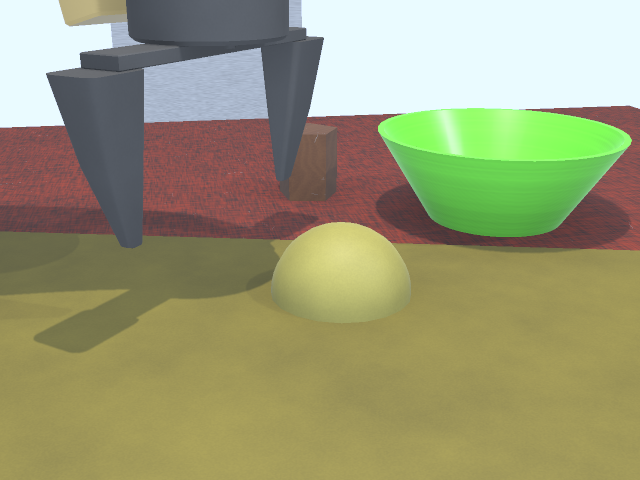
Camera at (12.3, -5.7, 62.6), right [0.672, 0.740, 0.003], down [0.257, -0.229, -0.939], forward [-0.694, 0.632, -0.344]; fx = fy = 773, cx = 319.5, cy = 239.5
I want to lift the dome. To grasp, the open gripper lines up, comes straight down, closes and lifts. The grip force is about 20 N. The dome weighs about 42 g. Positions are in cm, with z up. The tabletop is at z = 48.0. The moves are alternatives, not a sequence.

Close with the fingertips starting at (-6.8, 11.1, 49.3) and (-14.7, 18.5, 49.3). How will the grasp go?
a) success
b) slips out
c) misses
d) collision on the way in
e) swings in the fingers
b

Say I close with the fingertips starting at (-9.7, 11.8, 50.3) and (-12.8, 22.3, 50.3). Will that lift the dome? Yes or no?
No
